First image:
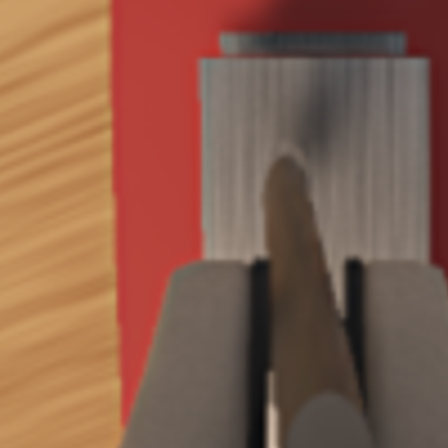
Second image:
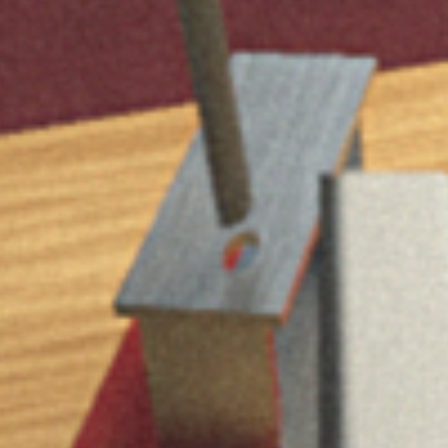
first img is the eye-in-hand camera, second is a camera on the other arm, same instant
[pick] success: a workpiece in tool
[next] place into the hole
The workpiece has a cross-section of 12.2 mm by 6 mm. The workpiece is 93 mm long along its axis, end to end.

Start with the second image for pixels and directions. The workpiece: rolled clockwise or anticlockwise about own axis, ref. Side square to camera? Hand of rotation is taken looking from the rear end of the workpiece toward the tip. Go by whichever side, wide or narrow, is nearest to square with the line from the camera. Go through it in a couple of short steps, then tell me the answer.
Across its tip, its midline runs from (219, 208) to (251, 208)
Square to the camera, that would run from (219, 211) to (252, 205)
So it's rolled about 20° clockwise
So: Clockwise

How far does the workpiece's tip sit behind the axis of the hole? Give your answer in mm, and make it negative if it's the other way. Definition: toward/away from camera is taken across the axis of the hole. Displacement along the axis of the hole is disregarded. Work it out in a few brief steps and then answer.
Tip at (235, 208), hole at (241, 250)
Gap along the axis ≈ 9.2 mm
Pushed straight in, it lands at (240, 250)
Its miss has a component of 0.3 px away from the viewer
Scale that way ≈ 3.2 px/mm
Offset = 0.3 / 3.2 = 0.1 mm
So: 0.1
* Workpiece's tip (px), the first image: (286, 201)
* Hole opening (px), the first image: (286, 187)
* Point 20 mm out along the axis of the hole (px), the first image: (284, 218)
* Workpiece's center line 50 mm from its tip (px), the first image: (301, 302)
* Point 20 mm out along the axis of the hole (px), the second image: (229, 157)
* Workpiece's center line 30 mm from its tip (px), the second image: (209, 63)
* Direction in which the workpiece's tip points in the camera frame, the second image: [0.13, 0.83, 0.54]
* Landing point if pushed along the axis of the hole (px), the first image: (287, 188)

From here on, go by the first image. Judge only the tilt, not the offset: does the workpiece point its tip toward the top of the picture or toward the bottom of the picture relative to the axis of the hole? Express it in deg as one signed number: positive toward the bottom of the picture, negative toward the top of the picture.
1
